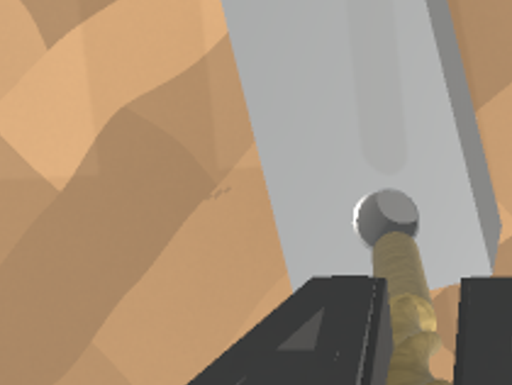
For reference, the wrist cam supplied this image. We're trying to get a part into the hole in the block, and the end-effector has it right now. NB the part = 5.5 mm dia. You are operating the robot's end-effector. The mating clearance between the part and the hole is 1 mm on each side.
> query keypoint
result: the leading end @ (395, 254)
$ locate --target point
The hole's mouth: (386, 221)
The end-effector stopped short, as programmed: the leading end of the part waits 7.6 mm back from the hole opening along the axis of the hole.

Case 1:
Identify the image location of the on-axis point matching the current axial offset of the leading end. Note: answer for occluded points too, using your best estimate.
(377, 233)
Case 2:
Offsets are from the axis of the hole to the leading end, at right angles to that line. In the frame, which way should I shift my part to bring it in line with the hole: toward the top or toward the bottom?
top
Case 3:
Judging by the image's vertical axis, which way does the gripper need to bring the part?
Up
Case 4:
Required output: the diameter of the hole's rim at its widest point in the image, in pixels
61 px
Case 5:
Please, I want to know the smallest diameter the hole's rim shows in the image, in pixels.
60 px
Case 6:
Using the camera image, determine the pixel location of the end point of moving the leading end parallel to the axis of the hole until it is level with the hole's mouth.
(402, 241)
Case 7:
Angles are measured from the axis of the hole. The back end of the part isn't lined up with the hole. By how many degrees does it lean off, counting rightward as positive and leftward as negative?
+9°
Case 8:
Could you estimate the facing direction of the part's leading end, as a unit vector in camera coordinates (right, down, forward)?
[-0.14, 0.00, 0.99]
